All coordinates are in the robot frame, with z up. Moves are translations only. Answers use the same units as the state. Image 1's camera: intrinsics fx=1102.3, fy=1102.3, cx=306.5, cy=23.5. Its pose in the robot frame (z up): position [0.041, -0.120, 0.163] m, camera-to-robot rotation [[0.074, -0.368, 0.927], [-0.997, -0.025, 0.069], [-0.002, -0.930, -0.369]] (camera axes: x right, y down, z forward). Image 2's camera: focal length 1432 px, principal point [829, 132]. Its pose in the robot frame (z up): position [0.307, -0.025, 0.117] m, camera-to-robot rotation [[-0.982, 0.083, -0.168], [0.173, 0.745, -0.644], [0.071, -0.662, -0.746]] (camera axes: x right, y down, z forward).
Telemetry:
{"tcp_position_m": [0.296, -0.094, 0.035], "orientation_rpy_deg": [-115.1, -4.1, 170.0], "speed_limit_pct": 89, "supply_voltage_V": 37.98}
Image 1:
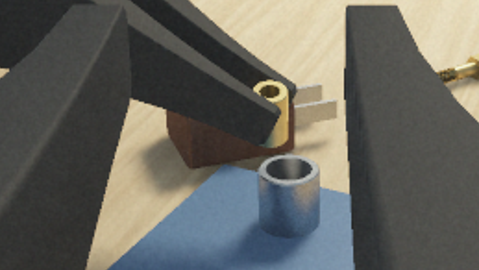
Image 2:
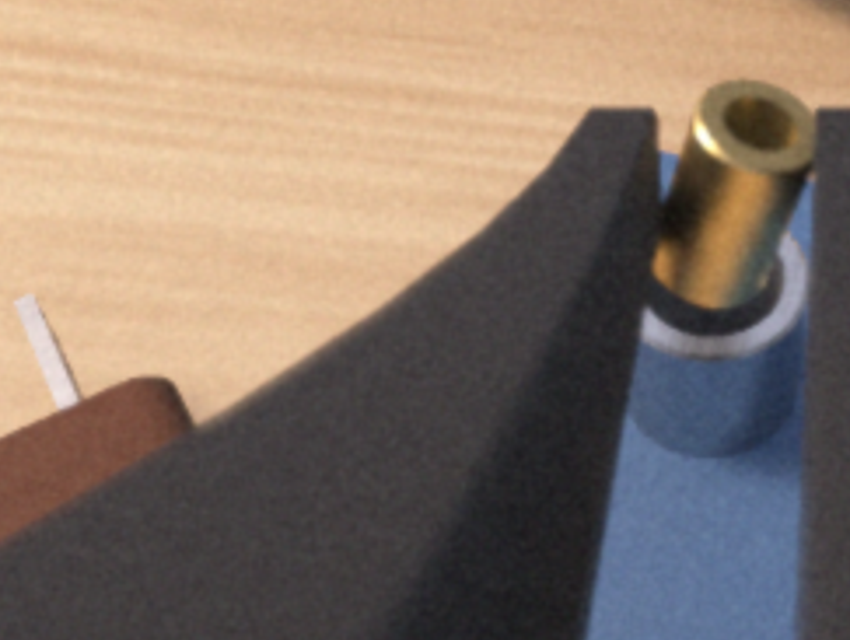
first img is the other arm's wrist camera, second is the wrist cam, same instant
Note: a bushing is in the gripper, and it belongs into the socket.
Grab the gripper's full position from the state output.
[0.296, -0.094, 0.035]
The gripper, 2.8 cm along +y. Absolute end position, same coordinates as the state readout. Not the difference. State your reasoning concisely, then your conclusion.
Now at [0.296, -0.094, 0.035]
Move by [0.000, 0.028, 0.000]
x: 0.296 + 0.000 = 0.296
y: -0.094 + 0.028 = -0.066
z: 0.035 + 0.000 = 0.035
Answer: [0.296, -0.066, 0.035]
